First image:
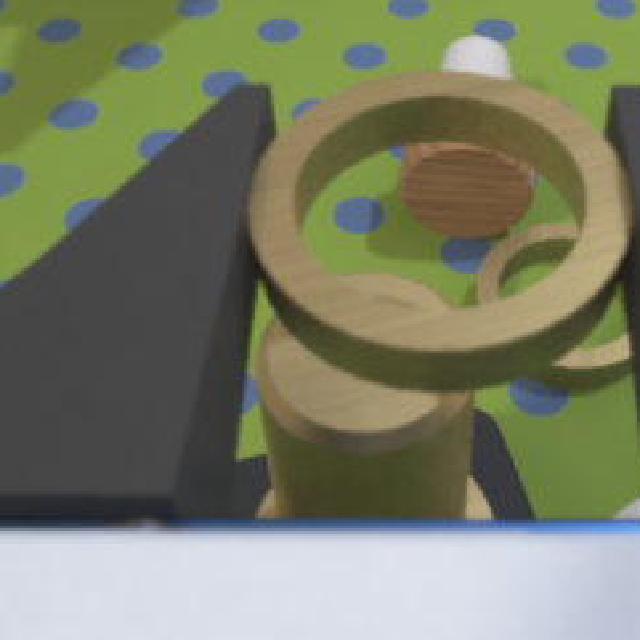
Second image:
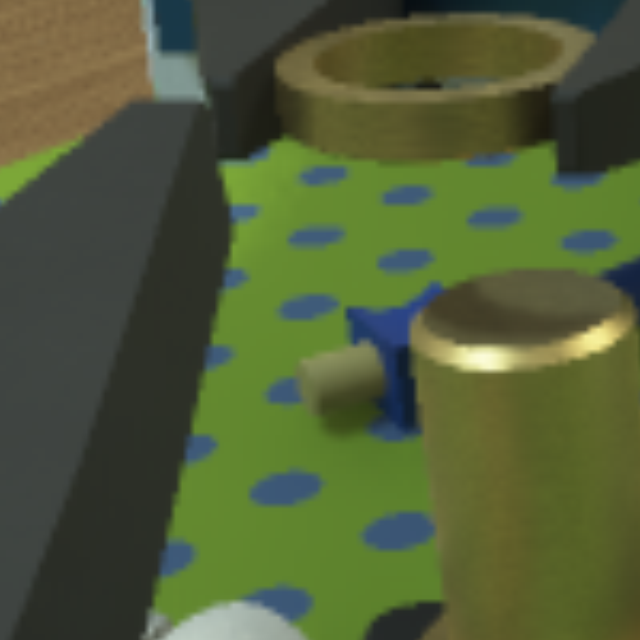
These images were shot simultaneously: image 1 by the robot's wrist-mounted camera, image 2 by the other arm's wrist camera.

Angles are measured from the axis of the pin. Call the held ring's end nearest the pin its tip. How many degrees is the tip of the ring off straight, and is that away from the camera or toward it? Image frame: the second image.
1.6°, toward the camera

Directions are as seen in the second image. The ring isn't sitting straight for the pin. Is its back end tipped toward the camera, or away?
Away

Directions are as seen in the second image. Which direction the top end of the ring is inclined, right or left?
It is inclined to the right.

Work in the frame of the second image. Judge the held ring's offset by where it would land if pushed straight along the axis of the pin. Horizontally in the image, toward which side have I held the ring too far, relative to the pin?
The left.

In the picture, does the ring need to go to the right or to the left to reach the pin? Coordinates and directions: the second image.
It needs to go to the right.

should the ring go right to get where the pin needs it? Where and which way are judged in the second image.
yes

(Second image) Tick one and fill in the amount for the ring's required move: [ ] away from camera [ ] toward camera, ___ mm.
Toward camera, 5.9 mm

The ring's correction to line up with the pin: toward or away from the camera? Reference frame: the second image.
Toward

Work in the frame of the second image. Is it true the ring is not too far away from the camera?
No
